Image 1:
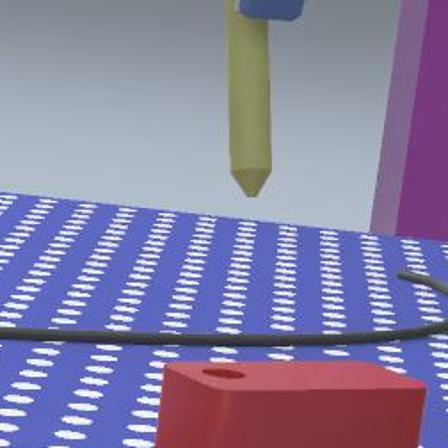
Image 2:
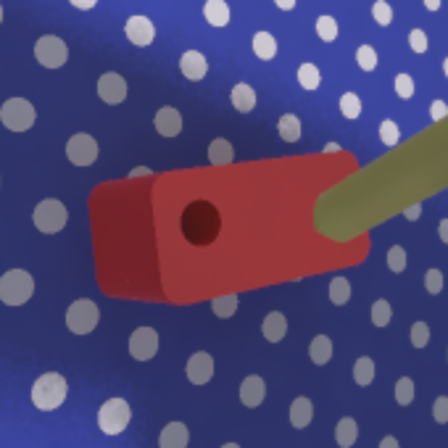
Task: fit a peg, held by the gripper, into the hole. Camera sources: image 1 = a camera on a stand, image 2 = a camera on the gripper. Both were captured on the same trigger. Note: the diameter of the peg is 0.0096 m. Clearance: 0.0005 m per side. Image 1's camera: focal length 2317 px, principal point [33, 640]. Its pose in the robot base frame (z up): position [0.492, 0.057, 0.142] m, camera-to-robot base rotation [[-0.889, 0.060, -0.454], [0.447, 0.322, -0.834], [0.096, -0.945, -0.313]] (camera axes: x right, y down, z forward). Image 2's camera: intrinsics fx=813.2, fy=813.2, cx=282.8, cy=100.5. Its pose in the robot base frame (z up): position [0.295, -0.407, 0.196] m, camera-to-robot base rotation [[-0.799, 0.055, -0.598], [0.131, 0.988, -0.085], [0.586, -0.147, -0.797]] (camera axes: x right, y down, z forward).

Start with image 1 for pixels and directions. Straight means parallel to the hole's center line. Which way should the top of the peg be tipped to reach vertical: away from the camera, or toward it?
toward

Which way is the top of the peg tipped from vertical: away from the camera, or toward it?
away

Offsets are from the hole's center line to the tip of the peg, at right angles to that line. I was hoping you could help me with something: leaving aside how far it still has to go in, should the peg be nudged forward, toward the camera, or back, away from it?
back

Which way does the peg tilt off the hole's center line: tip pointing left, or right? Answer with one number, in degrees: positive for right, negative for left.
8.7

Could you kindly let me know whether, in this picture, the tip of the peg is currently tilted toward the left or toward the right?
The tip is tilted toward the right.
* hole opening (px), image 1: [224, 373]
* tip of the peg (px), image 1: [251, 196]
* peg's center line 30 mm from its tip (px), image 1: [248, 64]
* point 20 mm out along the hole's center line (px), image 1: [234, 289]
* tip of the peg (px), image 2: [318, 226]
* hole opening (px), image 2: [201, 222]
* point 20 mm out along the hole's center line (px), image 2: [250, 220]
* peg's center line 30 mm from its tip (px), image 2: [425, 164]
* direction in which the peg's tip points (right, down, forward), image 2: [-0.53, 0.44, 0.72]
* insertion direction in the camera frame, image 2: [-0.59, 0.15, 0.80]
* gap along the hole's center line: 41.7 mm
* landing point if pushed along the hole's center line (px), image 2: [203, 231]
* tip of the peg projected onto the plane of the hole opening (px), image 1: [229, 375]
